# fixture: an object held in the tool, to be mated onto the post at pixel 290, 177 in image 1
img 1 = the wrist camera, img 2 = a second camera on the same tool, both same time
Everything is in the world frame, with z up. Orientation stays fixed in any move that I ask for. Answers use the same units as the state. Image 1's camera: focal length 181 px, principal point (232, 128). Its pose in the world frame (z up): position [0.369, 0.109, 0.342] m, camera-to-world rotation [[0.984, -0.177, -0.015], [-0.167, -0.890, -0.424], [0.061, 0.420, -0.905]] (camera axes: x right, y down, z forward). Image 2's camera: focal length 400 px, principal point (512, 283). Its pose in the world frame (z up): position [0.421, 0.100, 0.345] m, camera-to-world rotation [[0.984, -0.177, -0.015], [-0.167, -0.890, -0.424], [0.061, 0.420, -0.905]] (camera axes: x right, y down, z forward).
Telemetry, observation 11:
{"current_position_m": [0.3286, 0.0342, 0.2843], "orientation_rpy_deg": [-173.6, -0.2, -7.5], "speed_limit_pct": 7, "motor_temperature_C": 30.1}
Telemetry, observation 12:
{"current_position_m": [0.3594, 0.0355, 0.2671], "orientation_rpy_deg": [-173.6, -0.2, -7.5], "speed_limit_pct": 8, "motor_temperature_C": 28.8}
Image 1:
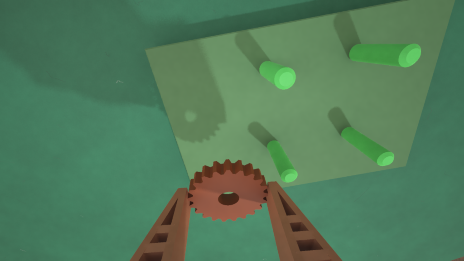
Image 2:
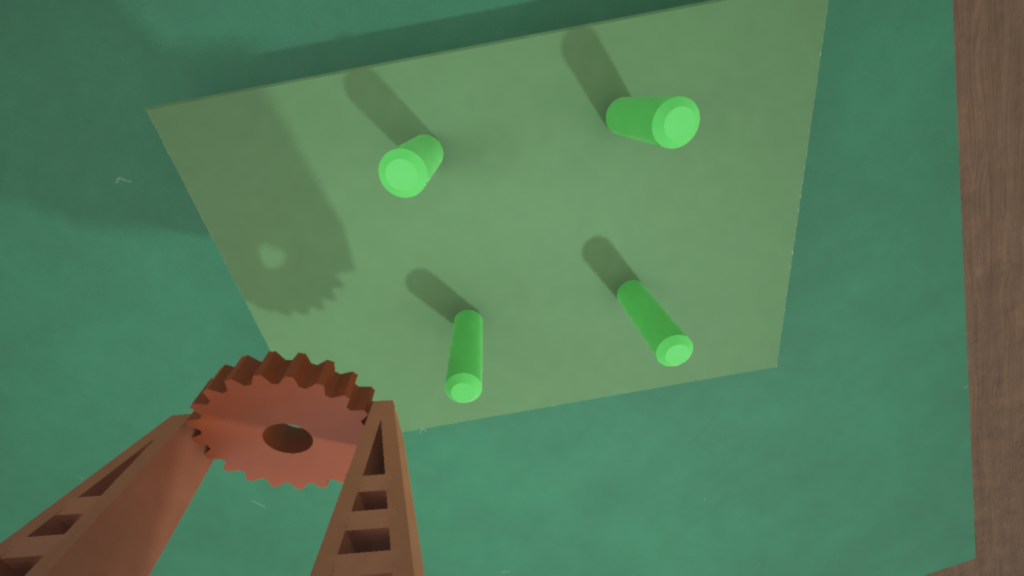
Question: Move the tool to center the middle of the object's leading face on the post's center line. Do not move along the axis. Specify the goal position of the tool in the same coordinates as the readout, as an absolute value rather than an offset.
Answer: [0.3989, 0.0236, 0.2671]

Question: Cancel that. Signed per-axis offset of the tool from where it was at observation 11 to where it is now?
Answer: [0.0308, 0.0013, -0.0172]

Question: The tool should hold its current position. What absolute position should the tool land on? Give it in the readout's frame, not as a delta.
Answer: [0.3594, 0.0355, 0.2671]
